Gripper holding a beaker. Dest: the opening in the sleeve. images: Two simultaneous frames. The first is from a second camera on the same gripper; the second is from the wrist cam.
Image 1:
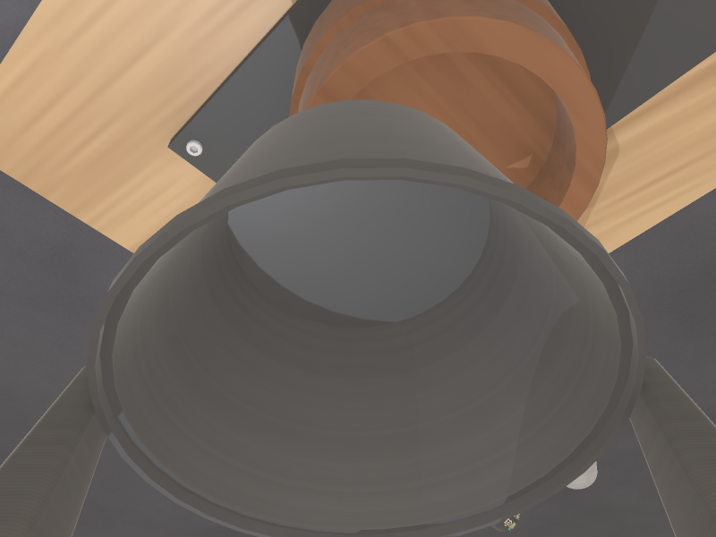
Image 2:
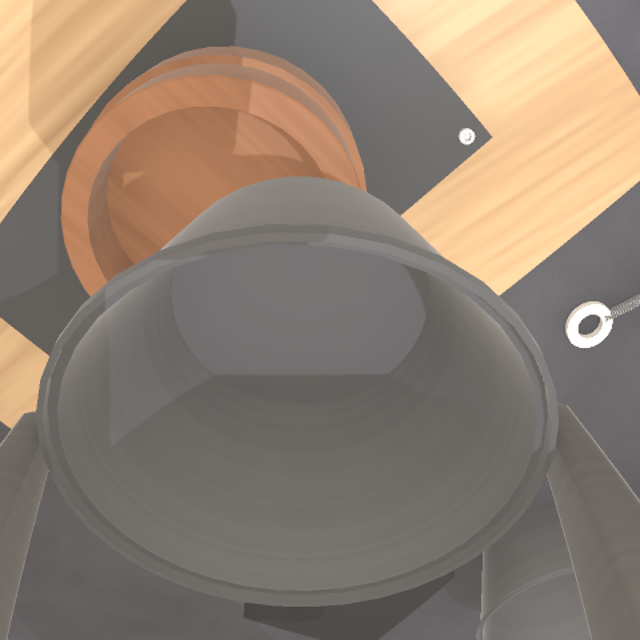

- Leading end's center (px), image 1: [359, 228]
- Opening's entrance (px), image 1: [447, 175]
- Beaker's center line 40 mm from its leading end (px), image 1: [367, 388]
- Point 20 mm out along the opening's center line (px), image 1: [458, 229]
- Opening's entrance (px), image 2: [209, 230]
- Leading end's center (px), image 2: [299, 302]
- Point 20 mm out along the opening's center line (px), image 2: [197, 270]
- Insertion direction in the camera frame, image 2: [0.01, -0.51, 0.86]
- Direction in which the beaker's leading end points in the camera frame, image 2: [0.03, -0.56, 0.83]
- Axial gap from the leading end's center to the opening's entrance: 25.0 mm
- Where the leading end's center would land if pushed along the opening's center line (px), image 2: [298, 248]
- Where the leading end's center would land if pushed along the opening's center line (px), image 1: [358, 159]

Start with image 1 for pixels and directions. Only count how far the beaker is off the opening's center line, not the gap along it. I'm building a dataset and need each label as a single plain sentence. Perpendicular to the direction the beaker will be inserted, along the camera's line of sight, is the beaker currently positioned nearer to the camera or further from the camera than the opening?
It is positioned nearer to the camera.

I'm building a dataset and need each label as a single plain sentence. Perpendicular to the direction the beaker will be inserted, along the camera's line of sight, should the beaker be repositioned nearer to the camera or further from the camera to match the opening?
It should be repositioned further from the camera.

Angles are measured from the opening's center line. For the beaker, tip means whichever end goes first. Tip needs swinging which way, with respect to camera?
Toward the camera.

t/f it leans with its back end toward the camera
true

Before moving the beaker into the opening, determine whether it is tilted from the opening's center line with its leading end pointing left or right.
Left

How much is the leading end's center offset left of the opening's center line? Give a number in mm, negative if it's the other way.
19.1

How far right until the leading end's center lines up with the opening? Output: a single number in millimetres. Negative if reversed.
19.1

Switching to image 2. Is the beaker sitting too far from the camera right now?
Yes

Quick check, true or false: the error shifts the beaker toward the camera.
False
